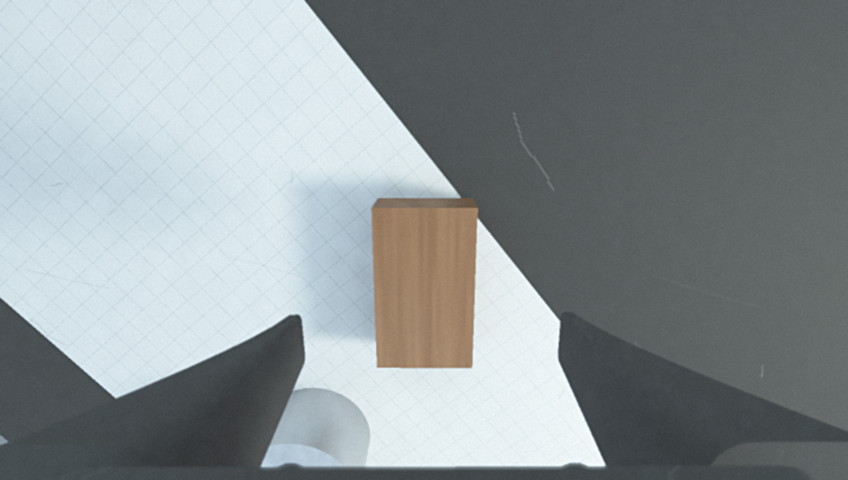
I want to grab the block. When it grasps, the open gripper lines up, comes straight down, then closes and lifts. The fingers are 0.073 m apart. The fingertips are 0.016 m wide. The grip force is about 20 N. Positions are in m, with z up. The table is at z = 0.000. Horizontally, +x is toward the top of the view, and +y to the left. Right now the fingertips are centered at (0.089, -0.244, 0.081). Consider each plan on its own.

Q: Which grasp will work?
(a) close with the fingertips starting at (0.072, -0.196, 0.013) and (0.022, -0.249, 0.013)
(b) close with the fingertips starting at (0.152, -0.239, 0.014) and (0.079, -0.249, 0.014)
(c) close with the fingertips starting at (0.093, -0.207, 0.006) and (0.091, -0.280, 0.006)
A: (c)

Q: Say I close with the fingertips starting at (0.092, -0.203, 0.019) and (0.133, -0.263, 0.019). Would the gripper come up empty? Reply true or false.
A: true

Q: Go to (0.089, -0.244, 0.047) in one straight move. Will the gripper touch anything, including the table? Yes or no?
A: No

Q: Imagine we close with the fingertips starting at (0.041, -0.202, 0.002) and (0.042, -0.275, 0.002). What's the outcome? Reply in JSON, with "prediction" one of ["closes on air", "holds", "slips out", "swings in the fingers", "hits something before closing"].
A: {"prediction": "holds"}

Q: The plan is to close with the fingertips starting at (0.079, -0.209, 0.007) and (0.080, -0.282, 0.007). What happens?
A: It's held firmly, and lifts cleanly.

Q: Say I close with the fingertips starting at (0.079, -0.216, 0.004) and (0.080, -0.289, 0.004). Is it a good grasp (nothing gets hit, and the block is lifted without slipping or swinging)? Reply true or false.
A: true
